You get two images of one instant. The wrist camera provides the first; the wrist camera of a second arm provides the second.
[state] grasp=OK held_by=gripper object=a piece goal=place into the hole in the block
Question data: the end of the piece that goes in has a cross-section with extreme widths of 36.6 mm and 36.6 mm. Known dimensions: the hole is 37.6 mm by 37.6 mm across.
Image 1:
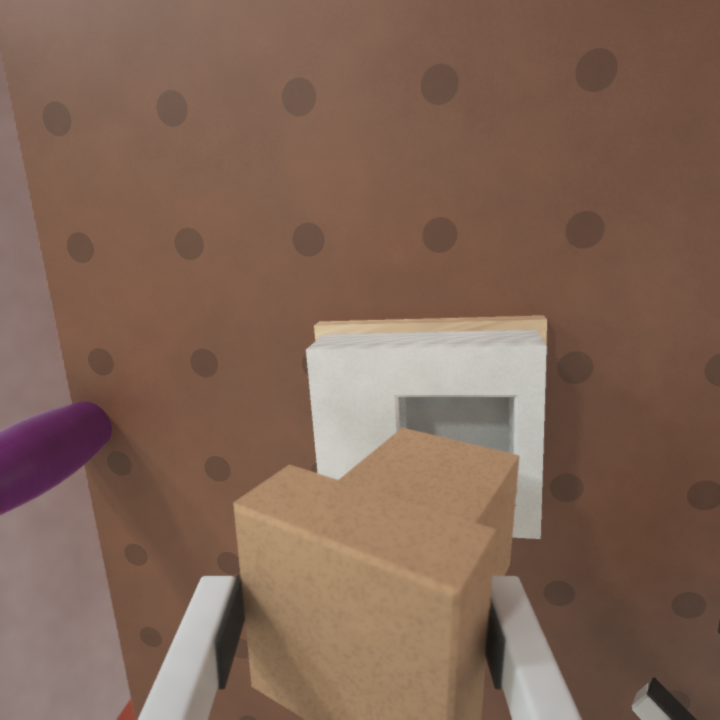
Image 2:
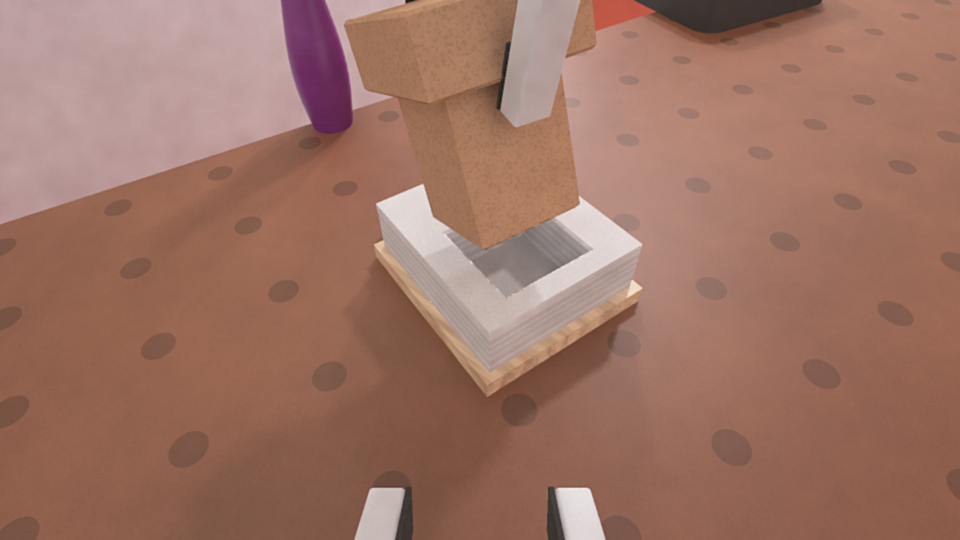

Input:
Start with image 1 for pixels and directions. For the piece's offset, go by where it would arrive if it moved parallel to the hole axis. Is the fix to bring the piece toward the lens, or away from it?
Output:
Toward the lens, 6 mm.
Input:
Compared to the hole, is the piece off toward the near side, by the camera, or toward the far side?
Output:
Toward the far side, 6 mm.
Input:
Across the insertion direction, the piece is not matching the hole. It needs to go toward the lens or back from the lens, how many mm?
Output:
Toward the lens, 6 mm.
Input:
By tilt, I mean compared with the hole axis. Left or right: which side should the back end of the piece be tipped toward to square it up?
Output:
Right
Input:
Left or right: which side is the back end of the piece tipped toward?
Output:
Left
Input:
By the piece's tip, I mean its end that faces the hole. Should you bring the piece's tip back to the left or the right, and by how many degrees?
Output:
The left, 21°
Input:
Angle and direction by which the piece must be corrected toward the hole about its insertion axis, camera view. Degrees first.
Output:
4° counterclockwise
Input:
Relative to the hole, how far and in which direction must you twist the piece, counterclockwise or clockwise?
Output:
Twist it 4° counterclockwise.
